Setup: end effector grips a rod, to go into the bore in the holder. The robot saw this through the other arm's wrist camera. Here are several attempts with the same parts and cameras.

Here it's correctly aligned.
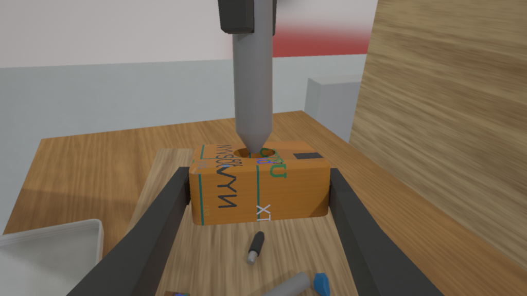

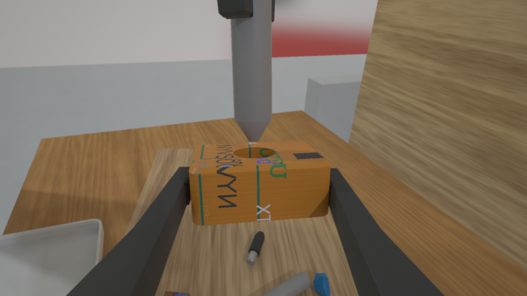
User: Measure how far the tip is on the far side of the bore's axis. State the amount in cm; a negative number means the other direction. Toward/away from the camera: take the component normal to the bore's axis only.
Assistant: -0.07
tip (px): (253, 140)

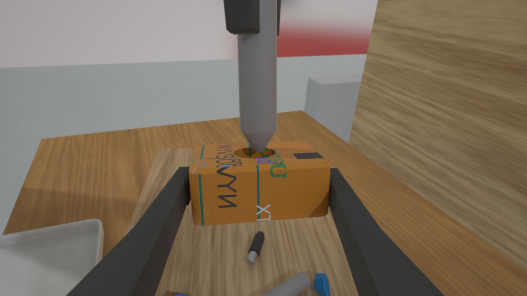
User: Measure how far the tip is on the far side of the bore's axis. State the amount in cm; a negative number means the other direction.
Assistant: 0.19
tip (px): (258, 150)

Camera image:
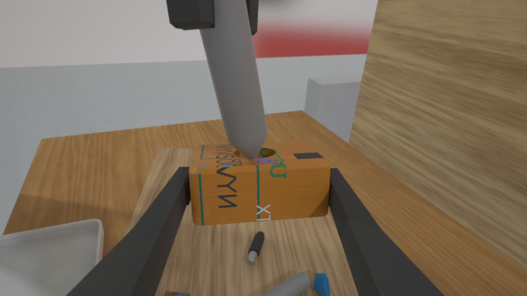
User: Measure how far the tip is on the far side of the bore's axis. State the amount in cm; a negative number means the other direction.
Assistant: -1.09
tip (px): (251, 156)

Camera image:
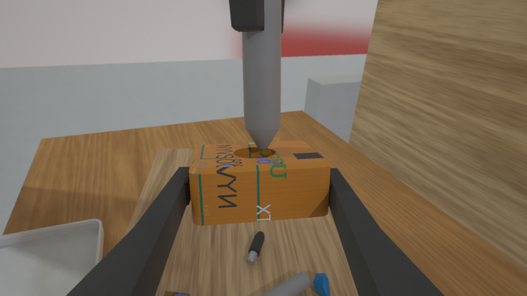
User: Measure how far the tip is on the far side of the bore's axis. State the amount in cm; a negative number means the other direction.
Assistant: 0.32
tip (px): (262, 147)

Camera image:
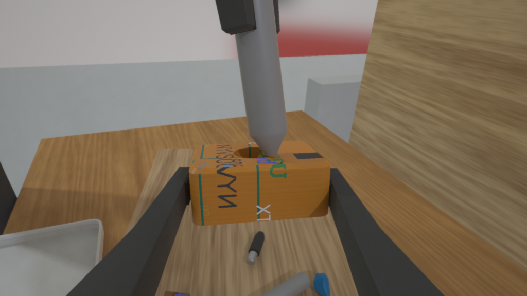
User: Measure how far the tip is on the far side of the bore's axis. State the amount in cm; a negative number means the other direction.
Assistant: -0.69
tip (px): (271, 154)

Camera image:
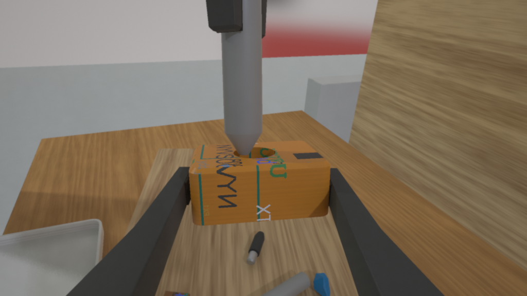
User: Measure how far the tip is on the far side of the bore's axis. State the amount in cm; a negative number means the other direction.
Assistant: -0.34
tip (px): (243, 154)

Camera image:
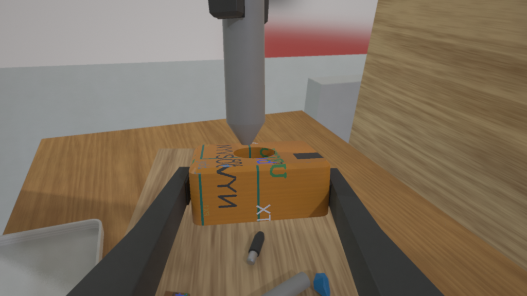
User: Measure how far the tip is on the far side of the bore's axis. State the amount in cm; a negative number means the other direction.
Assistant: -0.42
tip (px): (246, 144)
